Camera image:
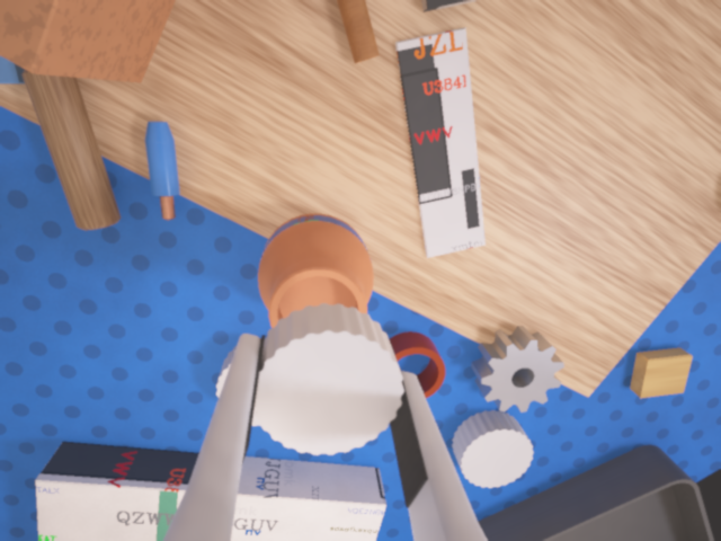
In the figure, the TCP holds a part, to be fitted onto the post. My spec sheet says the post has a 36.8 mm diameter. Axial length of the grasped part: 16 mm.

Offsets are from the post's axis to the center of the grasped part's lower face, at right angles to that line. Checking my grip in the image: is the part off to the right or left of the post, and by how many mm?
Right, 1 mm
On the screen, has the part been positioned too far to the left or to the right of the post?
It has been positioned too far to the right.
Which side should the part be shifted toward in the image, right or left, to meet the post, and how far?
Left, 1 mm
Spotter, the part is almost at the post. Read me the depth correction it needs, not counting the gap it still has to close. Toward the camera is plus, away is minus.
+1 mm
